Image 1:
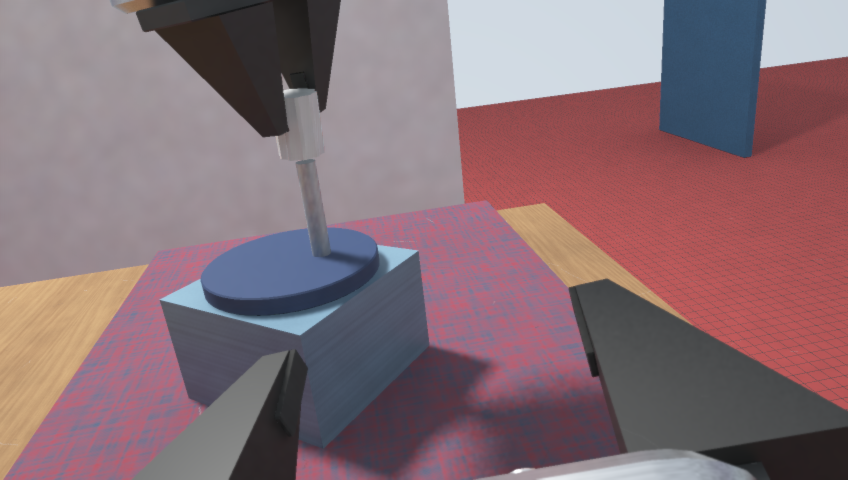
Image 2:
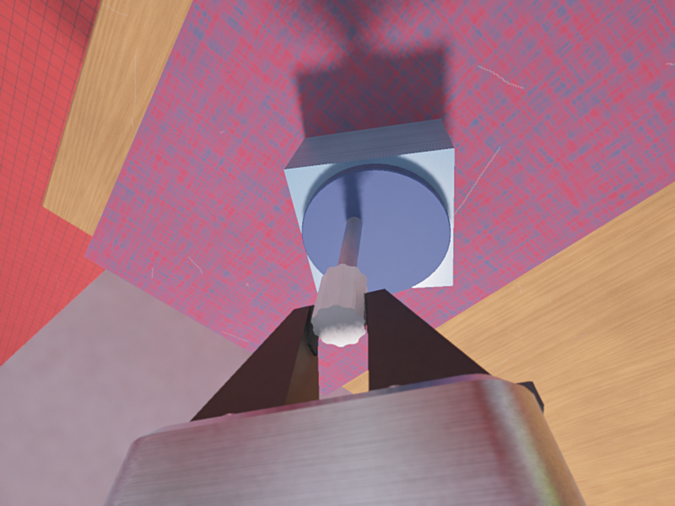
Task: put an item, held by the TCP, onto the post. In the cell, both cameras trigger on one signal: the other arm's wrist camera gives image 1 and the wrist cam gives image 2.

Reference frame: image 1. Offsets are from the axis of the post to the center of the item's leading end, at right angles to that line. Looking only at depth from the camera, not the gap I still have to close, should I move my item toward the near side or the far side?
Toward the near side.
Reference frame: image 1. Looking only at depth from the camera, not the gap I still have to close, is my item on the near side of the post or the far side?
It's on the far side.
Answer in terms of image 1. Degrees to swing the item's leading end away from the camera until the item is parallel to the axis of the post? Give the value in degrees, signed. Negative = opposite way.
-5
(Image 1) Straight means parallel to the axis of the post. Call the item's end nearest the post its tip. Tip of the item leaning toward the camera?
No
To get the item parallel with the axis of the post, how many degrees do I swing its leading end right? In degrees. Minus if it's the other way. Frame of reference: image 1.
+1
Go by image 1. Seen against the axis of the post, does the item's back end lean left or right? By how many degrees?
right, 1 degree
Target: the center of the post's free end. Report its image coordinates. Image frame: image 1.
(305, 161)
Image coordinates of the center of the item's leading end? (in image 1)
(302, 153)
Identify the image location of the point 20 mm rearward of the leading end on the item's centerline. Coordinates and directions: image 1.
(293, 100)
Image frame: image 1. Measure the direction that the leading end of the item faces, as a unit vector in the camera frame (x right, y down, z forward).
[0.06, 0.90, 0.43]
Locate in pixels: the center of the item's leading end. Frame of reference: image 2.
(344, 283)
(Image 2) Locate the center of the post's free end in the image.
(345, 275)
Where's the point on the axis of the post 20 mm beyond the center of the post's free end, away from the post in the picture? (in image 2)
(338, 314)
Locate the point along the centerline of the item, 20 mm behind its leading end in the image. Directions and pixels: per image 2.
(339, 320)
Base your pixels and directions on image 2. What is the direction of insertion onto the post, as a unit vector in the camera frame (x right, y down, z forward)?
[0.13, -0.58, 0.81]
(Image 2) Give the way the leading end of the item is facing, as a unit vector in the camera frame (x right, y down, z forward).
[0.10, -0.51, 0.85]
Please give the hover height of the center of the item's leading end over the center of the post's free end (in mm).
2.9 mm
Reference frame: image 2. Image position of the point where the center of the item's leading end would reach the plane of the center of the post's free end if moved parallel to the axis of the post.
(345, 278)
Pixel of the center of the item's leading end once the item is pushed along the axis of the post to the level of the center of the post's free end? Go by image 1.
(303, 161)
